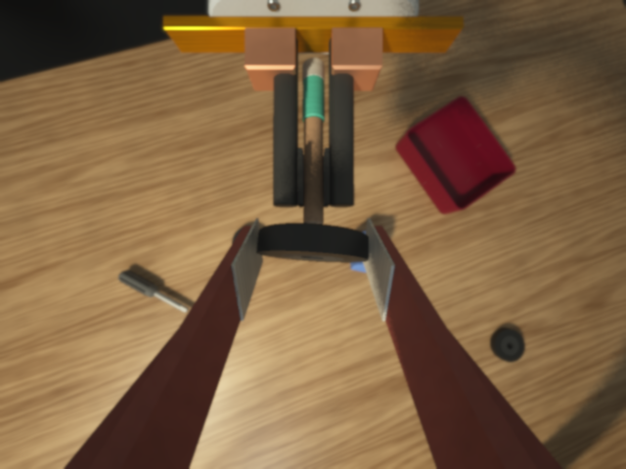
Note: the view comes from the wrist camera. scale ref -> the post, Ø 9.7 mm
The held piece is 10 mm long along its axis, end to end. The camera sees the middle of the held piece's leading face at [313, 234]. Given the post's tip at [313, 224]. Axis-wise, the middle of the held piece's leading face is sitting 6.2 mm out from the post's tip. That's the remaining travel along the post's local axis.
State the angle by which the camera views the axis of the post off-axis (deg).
80 degrees
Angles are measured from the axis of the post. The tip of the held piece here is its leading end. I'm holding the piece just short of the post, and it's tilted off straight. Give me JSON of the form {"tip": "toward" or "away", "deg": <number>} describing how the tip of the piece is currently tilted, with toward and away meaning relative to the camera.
{"tip": "away", "deg": 2}
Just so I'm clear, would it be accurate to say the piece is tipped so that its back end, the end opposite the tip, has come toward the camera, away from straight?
Yes
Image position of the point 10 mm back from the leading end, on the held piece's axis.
[312, 257]
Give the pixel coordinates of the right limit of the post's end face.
[322, 224]
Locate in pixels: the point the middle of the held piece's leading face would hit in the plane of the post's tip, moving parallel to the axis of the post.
[313, 220]
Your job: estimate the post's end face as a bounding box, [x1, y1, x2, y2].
[304, 222, 322, 225]
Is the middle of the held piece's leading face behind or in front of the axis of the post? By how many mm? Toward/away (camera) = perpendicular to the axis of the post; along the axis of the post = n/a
Unclear from this view: somewhere between 13.0 mm in front and 1.0 mm in front. I'd look again from closer, or from another side.
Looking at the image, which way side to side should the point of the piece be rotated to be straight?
Left
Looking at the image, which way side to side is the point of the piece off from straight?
Right
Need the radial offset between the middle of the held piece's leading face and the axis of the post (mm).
8.2 mm
